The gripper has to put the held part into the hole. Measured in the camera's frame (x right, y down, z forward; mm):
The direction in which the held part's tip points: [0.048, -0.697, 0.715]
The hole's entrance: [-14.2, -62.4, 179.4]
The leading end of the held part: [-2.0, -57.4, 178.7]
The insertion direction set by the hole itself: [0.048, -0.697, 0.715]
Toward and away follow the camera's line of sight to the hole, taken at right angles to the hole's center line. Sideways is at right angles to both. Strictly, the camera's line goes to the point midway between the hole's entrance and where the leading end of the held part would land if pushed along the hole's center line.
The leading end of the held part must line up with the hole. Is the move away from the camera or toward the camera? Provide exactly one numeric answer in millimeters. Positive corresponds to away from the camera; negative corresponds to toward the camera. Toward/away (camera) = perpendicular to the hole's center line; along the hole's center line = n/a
-0.6
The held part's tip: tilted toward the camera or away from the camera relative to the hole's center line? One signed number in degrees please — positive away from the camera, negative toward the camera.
0.0
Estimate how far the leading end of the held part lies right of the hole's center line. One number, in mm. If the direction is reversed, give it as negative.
12.7
